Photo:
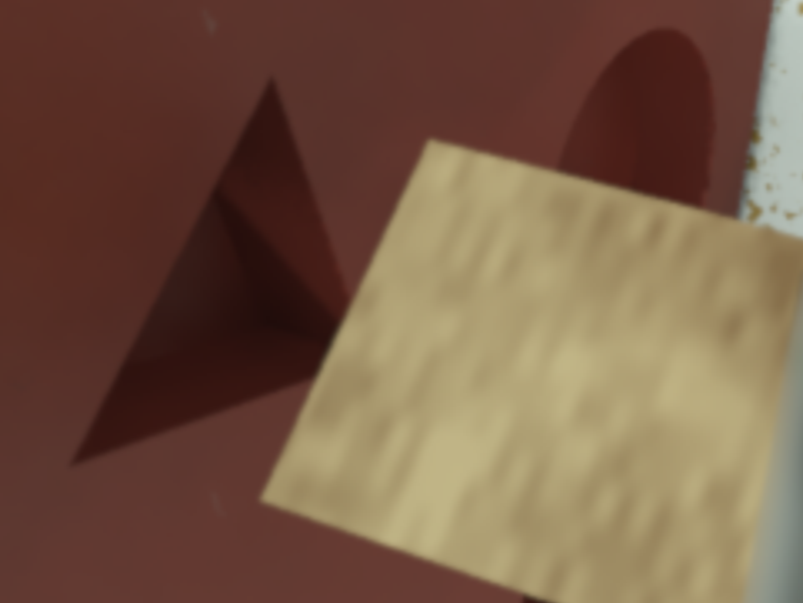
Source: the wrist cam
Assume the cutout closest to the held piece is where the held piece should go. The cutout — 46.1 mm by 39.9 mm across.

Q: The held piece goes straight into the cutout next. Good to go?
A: Yes. It's lined up and straight, so push it straight in.

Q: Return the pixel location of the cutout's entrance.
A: x=250, y=298

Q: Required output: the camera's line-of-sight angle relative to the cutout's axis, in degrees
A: 51.3

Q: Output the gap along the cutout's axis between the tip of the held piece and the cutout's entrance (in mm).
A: 21

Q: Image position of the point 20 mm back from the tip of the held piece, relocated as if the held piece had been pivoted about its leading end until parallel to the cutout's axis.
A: x=560, y=389

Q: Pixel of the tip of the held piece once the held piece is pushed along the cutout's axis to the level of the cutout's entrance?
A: x=255, y=296
